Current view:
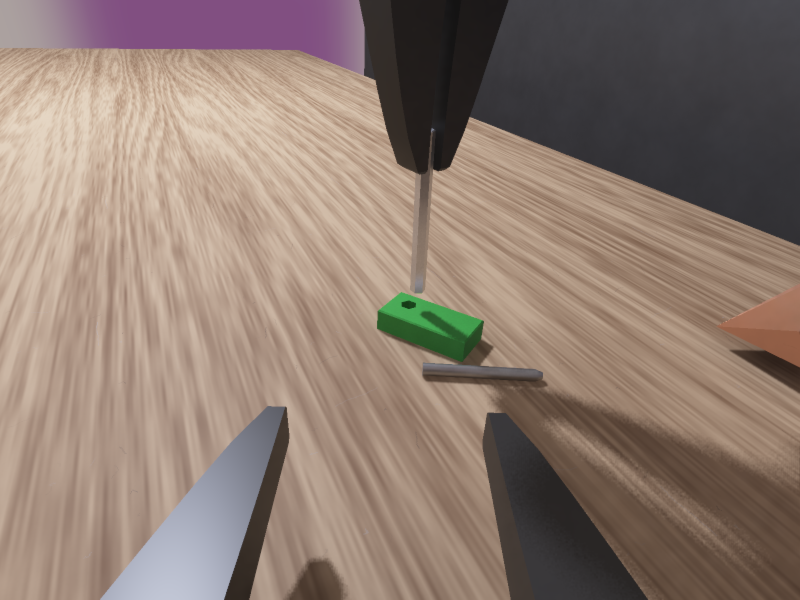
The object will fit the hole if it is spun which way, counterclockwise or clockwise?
counterclockwise
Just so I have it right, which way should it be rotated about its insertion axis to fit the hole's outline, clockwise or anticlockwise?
Anticlockwise
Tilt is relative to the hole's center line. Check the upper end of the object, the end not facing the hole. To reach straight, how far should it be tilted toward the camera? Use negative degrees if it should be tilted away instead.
-2°
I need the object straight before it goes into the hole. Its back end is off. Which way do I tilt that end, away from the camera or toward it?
Away from the camera.
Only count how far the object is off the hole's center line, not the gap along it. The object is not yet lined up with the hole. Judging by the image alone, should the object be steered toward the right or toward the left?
Toward the left
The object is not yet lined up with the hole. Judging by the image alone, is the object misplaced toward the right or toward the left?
Toward the right
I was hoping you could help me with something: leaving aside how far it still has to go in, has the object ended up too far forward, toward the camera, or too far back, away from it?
forward
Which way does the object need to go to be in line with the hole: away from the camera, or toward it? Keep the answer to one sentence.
It needs to go away from the camera.
